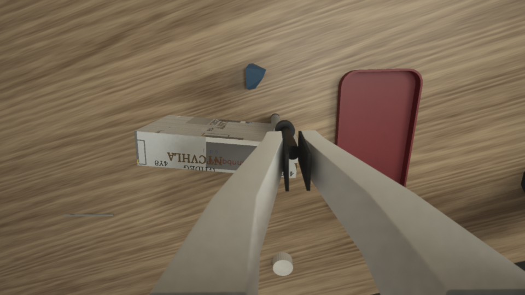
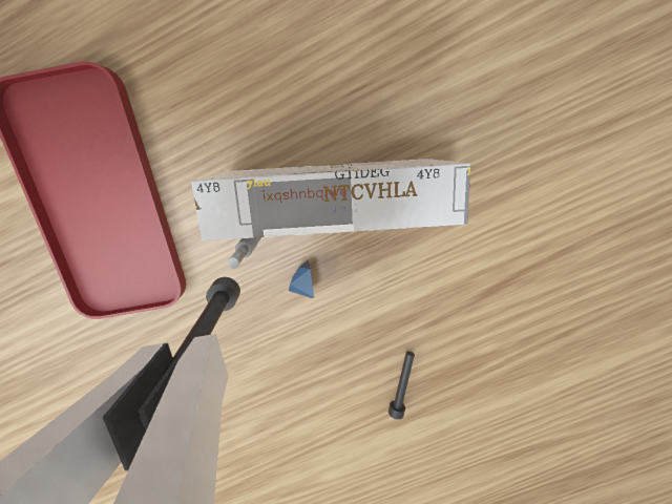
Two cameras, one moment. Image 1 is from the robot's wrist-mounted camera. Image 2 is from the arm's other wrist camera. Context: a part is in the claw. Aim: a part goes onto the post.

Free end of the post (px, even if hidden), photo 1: [277, 140]
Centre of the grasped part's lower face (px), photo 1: [284, 129]
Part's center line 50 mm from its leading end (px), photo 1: [289, 143]
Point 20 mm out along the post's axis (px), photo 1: [278, 147]
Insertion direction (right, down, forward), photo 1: [0.01, -0.31, 0.95]
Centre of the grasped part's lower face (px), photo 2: [226, 289]
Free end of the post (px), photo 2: [233, 263]
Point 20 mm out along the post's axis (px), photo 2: [223, 275]
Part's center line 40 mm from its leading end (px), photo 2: [202, 328]
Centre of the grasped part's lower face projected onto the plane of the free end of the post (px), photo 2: [229, 285]
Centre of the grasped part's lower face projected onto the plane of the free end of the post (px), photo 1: [283, 127]

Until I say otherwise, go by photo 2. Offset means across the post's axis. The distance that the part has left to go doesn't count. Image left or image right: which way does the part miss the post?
Image left

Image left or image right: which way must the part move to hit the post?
Image right

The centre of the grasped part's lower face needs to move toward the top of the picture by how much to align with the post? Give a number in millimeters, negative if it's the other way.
+13.4

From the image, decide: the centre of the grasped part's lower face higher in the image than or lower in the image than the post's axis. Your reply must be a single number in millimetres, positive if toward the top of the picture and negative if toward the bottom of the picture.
-13.4

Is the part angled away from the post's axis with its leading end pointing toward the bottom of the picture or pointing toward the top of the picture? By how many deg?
Up, 3 deg

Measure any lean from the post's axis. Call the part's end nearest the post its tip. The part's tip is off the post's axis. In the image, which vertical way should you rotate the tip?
Down

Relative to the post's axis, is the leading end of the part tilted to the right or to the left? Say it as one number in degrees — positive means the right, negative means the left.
0
